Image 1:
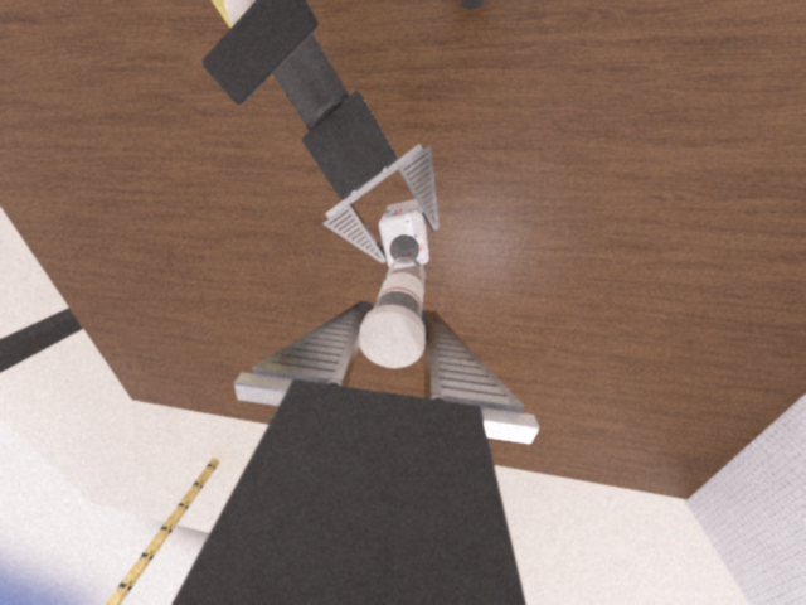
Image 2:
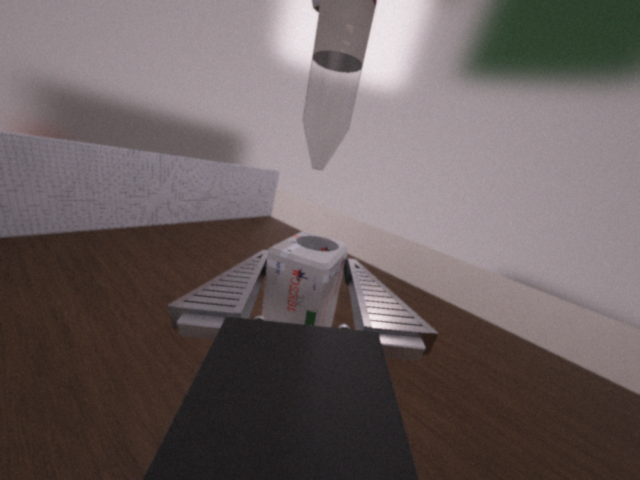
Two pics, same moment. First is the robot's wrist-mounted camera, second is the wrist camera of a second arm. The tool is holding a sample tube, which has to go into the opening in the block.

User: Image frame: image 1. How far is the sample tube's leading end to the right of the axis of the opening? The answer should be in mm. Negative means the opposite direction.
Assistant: 5.4

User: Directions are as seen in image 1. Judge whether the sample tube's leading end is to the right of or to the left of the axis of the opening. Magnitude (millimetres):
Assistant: 5.4 mm right

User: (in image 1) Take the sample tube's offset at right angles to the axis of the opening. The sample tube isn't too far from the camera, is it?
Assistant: No, it isn't.

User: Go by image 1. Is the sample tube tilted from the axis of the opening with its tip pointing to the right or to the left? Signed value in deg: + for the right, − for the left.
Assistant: 2.8

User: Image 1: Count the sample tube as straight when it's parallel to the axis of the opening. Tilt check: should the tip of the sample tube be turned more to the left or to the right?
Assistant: left
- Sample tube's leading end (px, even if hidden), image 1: (409,263)
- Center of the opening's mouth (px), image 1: (404,249)
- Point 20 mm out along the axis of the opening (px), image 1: (403,257)
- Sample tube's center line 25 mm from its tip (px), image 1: (406,275)
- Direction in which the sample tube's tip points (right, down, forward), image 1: [0.14, -0.48, 0.87]
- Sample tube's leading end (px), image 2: (317,169)
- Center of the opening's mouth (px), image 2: (317,242)
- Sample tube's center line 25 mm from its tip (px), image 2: (326,121)
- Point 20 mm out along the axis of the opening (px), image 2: (322,213)
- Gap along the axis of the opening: 45.4 mm
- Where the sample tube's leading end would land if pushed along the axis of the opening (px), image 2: (306,241)
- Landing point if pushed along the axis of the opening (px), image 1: (410,245)
